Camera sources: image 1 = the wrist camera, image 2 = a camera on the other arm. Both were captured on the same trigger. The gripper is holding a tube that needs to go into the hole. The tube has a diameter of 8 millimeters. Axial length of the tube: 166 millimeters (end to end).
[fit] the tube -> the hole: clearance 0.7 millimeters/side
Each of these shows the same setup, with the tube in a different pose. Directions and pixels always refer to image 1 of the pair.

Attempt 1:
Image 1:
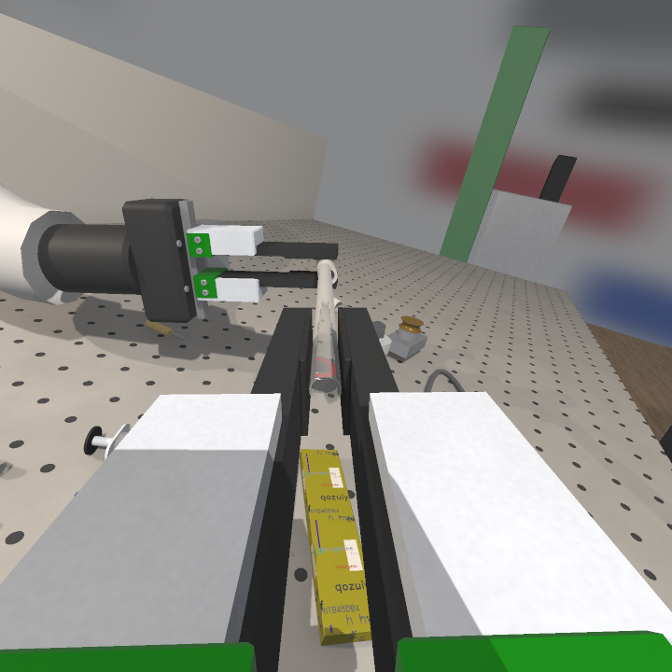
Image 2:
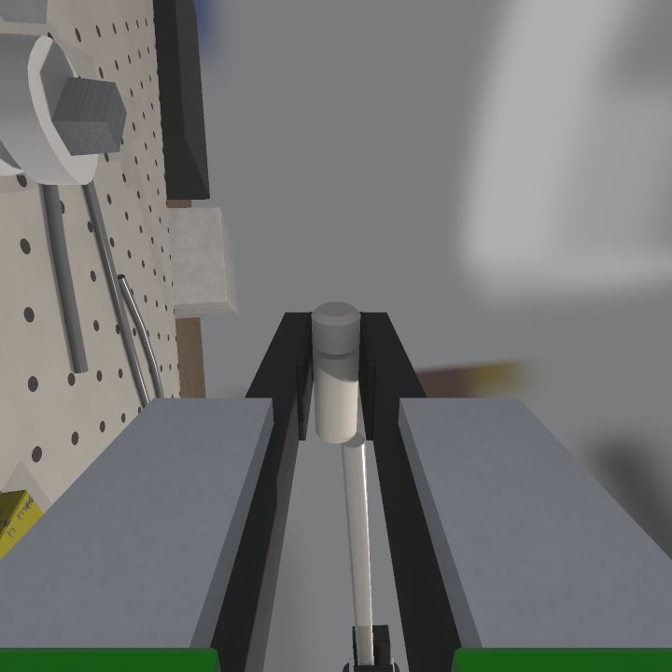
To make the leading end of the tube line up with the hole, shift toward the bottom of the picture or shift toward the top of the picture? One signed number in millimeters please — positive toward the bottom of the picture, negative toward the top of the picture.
5.5
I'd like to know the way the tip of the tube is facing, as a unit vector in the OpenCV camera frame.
[-0.03, -0.35, 0.93]

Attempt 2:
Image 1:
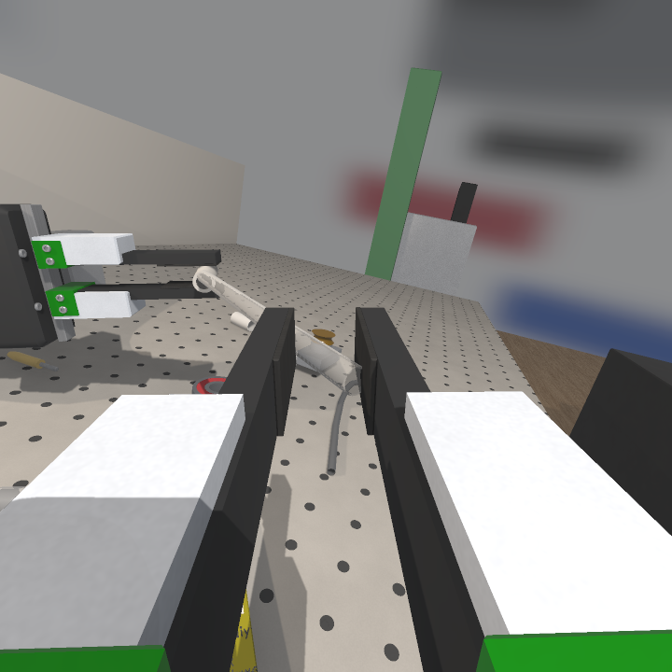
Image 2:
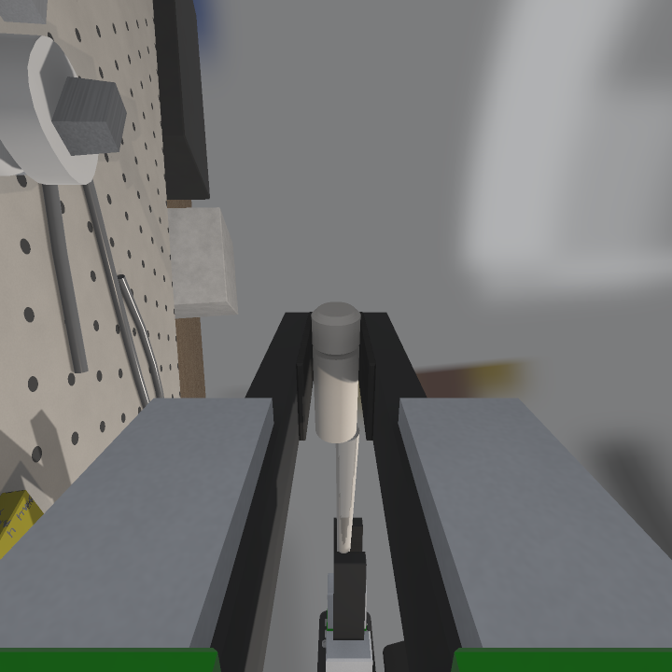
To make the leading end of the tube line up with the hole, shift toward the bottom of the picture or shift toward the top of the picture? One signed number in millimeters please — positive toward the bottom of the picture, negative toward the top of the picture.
3.9
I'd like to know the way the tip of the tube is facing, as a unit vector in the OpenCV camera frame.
[-0.53, -0.29, 0.80]

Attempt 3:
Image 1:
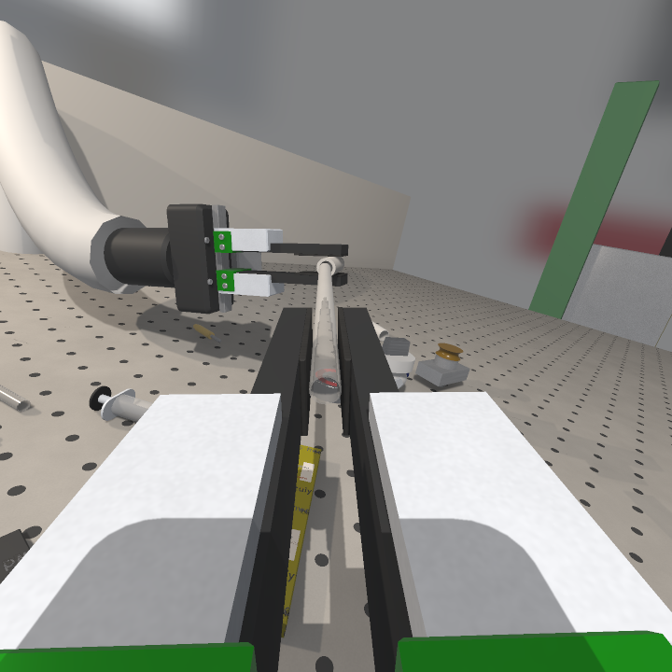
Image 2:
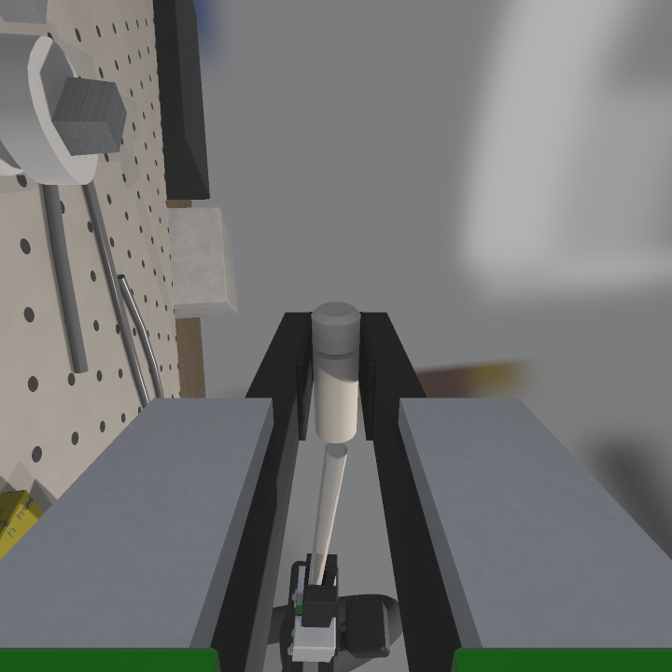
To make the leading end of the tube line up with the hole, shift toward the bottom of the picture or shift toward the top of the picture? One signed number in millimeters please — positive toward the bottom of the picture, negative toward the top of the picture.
0.2
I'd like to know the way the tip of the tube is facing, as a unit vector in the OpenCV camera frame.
[-0.03, -0.35, 0.93]

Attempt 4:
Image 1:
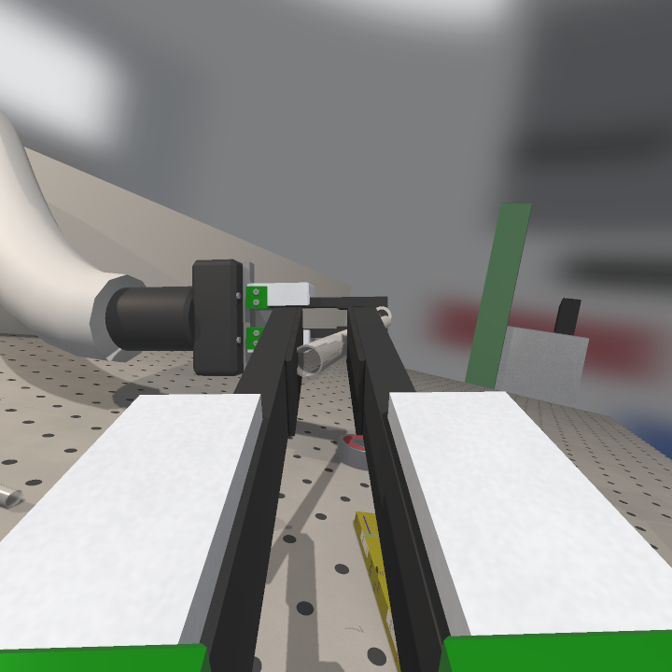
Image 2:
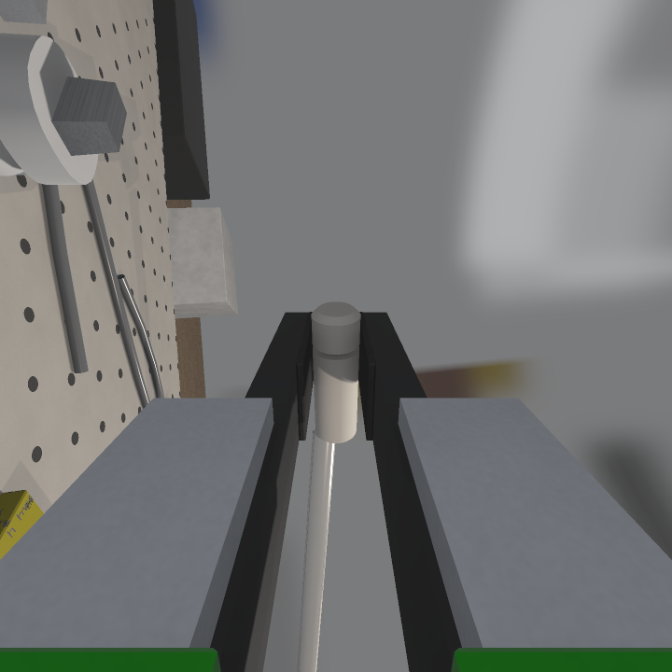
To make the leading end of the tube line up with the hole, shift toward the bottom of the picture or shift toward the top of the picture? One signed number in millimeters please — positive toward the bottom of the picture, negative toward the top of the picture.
-4.0
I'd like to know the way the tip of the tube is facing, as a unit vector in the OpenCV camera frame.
[0.25, -0.10, 0.96]

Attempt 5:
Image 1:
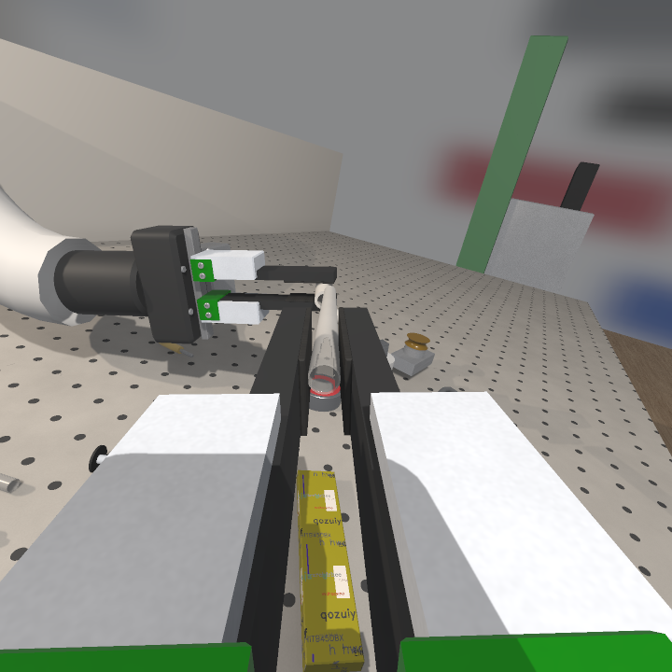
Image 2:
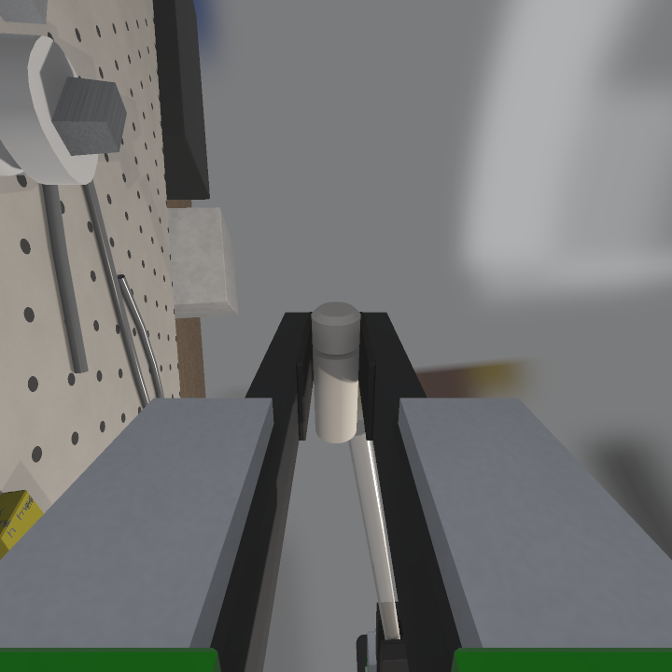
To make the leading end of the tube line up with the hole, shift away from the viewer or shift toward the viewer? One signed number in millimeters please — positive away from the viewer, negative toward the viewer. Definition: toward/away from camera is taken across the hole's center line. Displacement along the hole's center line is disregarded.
7.4
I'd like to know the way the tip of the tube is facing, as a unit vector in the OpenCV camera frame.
[-0.01, -0.25, 0.97]
